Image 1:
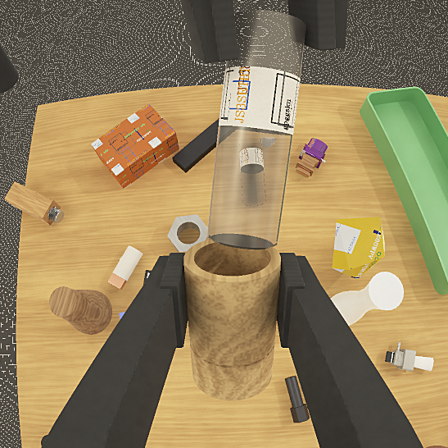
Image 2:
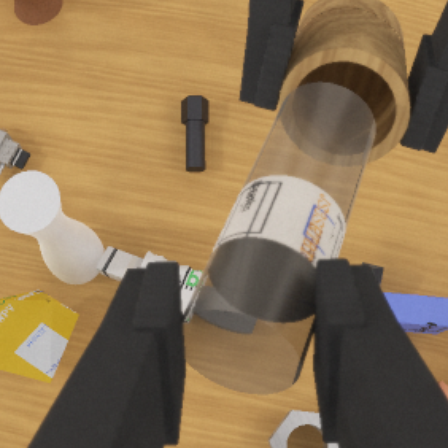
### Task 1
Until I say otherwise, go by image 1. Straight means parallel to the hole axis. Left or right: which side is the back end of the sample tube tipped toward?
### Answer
Right
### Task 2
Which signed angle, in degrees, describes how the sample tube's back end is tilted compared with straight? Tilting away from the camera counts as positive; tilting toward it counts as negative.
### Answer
+12°
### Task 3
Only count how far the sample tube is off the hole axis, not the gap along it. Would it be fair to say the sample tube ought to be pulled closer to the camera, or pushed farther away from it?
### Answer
pulled
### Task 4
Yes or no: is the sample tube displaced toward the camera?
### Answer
No
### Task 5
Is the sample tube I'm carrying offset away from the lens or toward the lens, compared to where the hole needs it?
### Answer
It's offset away from the lens.
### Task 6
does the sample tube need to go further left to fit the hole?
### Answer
yes
